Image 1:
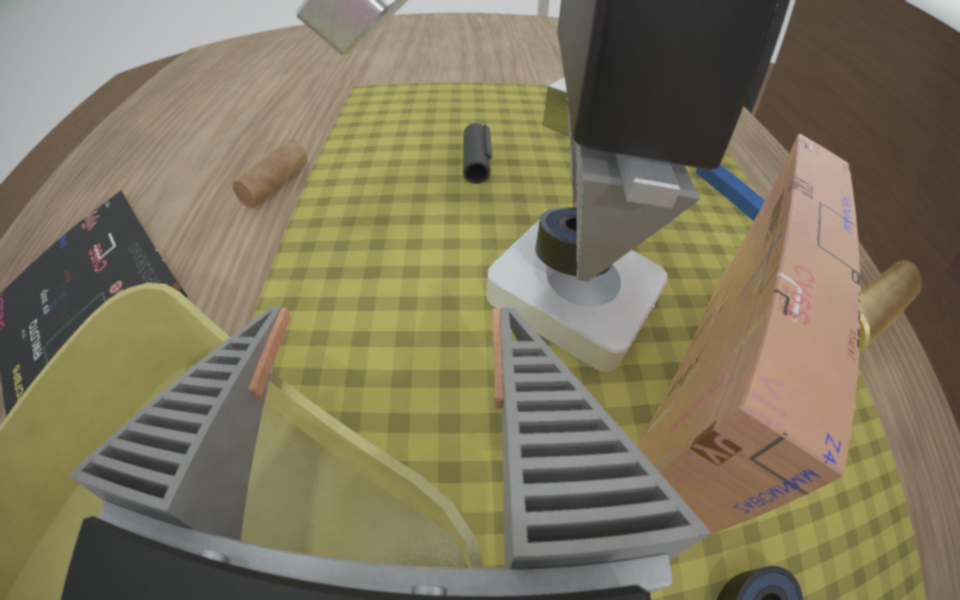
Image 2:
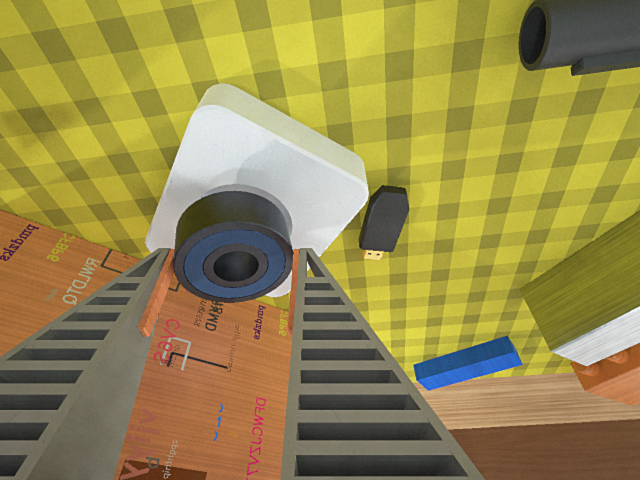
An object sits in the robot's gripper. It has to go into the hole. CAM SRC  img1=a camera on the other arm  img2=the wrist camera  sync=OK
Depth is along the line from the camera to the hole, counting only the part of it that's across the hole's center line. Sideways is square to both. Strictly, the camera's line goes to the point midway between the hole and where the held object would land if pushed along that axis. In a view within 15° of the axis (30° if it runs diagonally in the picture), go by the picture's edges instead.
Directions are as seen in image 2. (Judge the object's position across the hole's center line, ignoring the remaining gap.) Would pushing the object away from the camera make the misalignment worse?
No

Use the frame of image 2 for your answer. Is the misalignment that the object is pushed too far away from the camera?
No

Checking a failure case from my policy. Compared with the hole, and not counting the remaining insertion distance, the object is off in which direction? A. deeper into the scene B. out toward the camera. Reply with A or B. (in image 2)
B

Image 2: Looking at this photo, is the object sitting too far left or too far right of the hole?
It's sitting too far left.

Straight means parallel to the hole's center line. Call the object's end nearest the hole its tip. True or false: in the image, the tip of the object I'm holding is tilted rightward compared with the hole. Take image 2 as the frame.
False

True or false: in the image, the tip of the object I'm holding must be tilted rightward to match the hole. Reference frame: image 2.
True

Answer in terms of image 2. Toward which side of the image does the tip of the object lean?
Left
